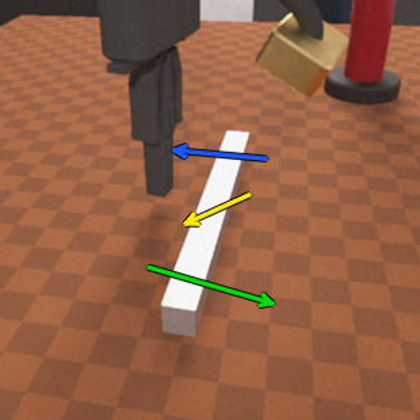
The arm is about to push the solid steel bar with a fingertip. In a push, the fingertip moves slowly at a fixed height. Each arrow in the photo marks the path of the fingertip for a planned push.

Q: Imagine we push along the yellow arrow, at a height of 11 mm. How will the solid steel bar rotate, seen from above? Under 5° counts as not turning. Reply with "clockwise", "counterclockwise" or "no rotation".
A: no rotation

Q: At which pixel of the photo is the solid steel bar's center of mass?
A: [215, 210]
